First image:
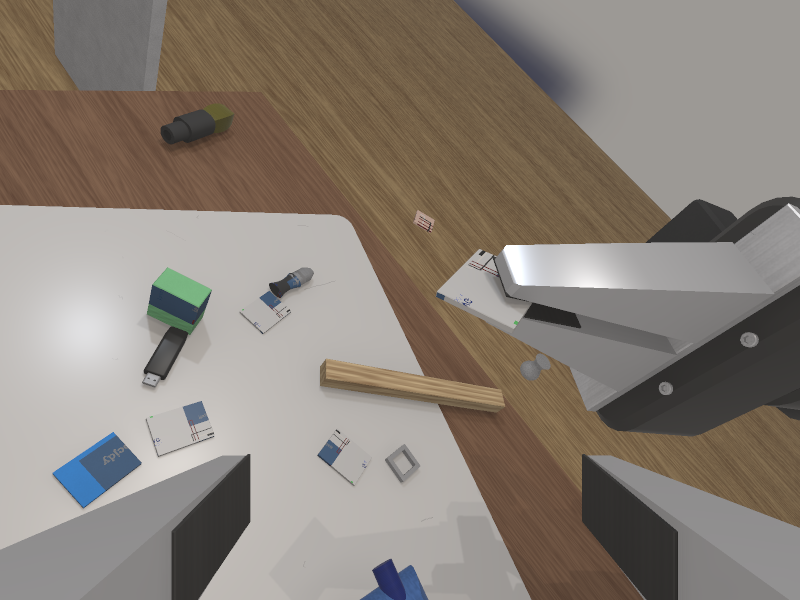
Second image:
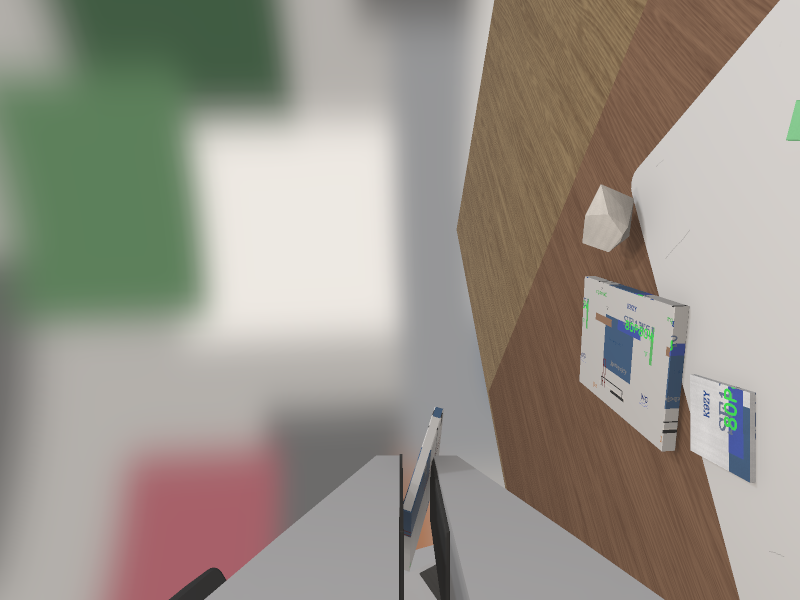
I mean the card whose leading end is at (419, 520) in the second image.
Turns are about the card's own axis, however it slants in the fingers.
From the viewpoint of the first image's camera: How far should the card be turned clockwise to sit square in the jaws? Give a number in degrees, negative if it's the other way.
18

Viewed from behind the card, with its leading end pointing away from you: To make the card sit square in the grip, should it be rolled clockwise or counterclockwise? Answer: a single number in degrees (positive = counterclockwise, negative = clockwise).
18

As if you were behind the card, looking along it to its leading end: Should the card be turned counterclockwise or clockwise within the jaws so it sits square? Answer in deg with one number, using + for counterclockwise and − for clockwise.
18

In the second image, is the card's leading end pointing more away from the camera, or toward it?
away

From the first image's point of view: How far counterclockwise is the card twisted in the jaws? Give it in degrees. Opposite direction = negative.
18

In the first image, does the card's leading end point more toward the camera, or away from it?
toward
